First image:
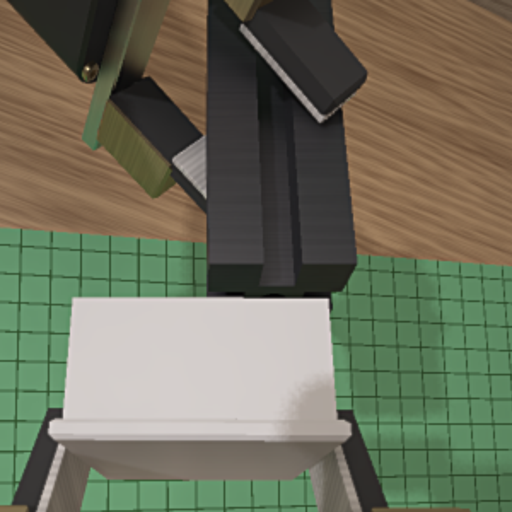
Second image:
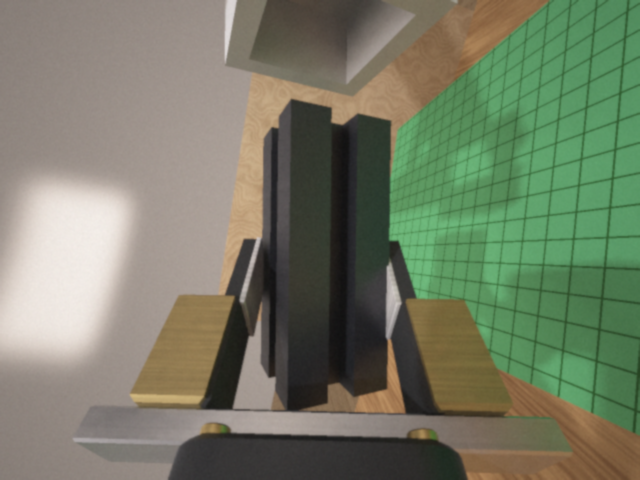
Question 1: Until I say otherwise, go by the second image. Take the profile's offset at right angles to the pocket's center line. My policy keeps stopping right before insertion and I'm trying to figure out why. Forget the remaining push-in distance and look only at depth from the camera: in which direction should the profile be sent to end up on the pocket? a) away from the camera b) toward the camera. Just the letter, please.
b

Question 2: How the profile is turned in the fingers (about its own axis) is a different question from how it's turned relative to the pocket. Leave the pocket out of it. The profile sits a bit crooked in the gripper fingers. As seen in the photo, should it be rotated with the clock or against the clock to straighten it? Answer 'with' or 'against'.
against

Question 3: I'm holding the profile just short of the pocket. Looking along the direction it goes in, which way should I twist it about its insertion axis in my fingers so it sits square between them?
Counterclockwise
